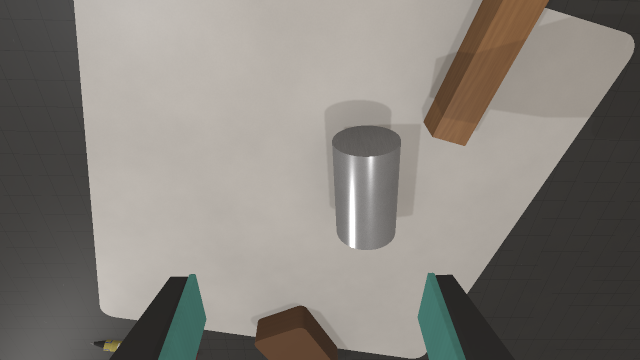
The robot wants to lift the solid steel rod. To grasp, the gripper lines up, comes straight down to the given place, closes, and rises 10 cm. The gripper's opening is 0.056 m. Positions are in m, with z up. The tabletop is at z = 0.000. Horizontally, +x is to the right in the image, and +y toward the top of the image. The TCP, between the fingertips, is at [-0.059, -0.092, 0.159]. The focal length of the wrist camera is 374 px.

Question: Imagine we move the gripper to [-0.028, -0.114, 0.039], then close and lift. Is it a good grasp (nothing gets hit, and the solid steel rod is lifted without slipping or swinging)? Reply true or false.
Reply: false

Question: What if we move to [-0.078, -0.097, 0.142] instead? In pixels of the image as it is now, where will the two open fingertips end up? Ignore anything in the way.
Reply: [152, 262] and [341, 261]

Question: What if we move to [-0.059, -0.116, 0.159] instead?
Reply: [216, 352] and [409, 350]

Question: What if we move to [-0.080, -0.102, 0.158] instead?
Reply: [128, 318] and [337, 316]

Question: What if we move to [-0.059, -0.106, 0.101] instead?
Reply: [243, 203] and [381, 202]
